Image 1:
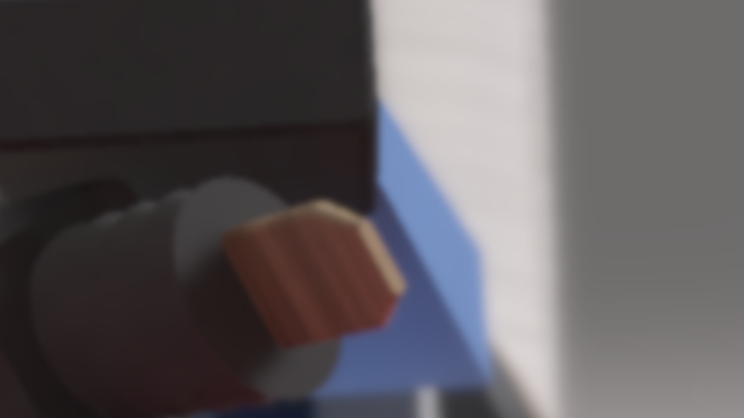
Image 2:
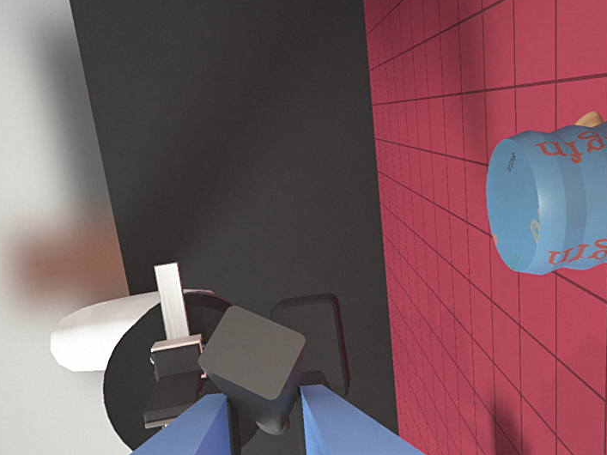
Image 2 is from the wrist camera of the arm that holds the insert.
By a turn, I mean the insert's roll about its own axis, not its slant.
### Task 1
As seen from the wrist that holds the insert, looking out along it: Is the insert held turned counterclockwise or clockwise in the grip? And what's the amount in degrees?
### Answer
Clockwise, 31°

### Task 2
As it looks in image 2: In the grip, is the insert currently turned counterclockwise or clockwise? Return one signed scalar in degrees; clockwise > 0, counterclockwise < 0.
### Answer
31
